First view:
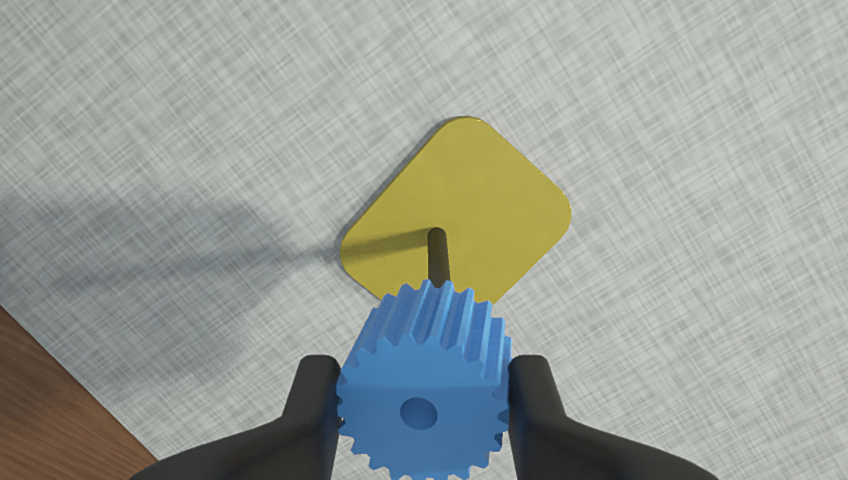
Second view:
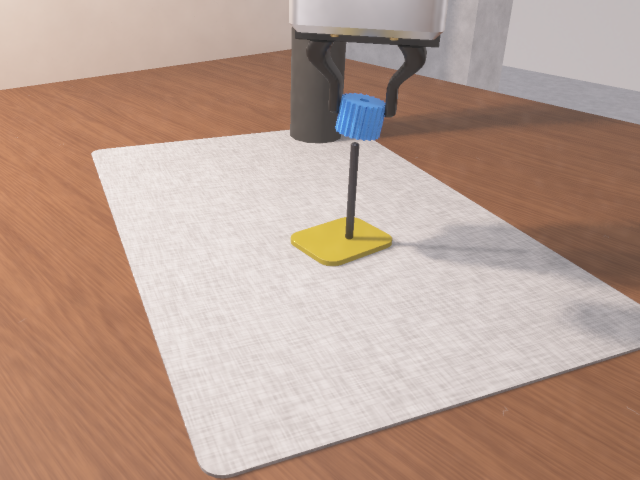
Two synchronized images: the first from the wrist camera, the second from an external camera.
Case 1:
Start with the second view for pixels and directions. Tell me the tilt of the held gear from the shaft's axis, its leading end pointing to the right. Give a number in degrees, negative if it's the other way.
-9
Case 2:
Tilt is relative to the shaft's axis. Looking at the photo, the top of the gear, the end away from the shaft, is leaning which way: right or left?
right
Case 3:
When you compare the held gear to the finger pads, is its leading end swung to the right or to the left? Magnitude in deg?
left, 9°
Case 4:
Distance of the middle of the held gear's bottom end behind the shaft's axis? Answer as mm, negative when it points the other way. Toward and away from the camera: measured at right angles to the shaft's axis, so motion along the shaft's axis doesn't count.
-6.0
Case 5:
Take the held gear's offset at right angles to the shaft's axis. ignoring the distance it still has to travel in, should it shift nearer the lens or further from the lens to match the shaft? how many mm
further from the lens, 6.0 mm
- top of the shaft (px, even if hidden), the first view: (443, 351)
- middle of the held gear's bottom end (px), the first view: (436, 348)
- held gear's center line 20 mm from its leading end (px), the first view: (420, 408)
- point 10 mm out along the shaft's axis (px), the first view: (444, 377)
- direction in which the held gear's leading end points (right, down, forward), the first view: [0.15, -0.34, 0.93]
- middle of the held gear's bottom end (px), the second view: (357, 132)
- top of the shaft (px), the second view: (355, 143)
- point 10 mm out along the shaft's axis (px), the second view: (356, 128)
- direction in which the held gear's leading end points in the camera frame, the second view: [-0.17, 0.86, 0.47]
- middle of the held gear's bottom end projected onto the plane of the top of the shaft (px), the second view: (356, 146)
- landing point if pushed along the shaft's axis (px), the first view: (435, 326)
